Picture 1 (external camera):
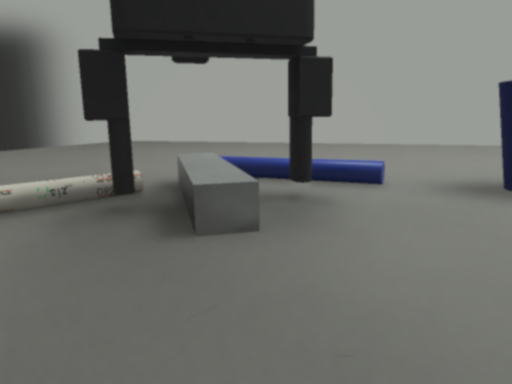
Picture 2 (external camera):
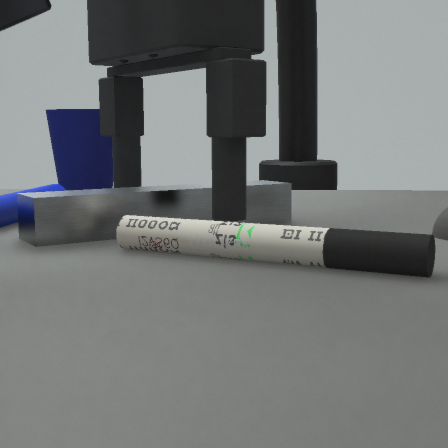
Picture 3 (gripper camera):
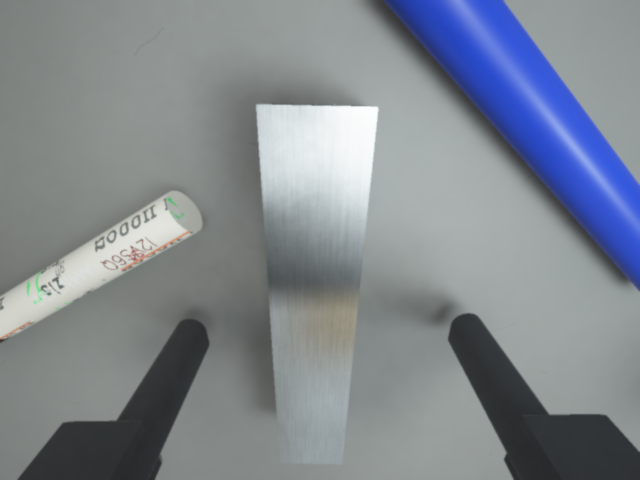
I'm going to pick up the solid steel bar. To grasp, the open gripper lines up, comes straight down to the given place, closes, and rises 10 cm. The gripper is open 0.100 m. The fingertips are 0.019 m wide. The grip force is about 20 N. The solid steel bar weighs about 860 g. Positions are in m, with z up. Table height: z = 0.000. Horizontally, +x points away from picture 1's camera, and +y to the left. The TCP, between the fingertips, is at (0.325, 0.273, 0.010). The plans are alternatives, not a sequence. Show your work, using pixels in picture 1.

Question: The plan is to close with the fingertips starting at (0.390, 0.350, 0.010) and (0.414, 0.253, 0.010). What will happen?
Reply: Open fingertips: (128, 174) and (251, 168)
Their height above the table: 0.010 m
Way in: a finger hits the plastic rod at (259, 157).
Answer: A finger hits the plastic rod on the way in.

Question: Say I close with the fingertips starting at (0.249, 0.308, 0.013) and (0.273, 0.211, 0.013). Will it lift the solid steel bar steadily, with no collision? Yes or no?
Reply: Open fingertips: (120, 210) and (331, 196)
Their height above the table: 0.013 m
Way in: clear.
The fingers overlap it by 0.011 m from their tips.
Width at the pads: 0.030 m
Once gripped, the pads press on it head-on.
Weight: about 860 g
Center of mass: (207, 182), 0.073 m horizontally from the middle of where it's gripped
That's more twist than the pads can resist.
Answer: No
